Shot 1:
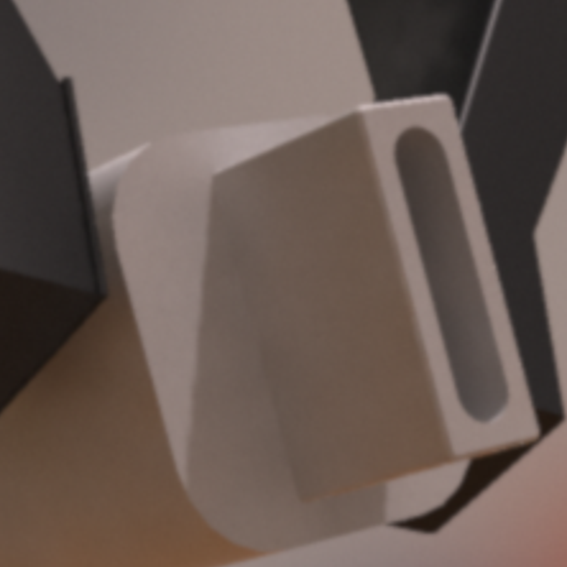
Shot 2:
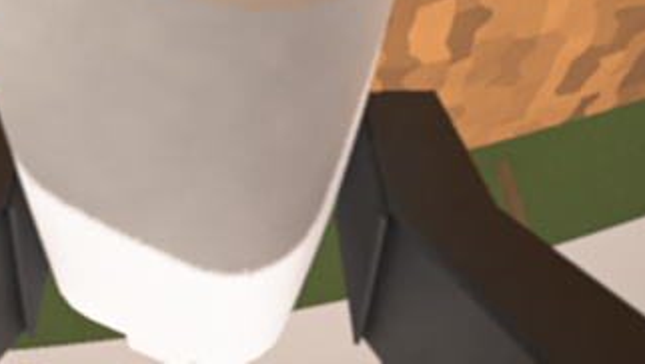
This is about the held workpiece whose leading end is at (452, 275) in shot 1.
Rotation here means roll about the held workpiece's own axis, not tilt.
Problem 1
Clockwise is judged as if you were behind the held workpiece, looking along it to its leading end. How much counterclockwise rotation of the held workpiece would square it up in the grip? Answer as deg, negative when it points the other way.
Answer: 22
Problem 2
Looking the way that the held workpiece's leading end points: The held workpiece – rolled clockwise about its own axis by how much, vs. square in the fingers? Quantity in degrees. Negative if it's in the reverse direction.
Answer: 22
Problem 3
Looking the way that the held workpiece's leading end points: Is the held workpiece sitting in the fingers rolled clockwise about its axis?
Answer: Yes
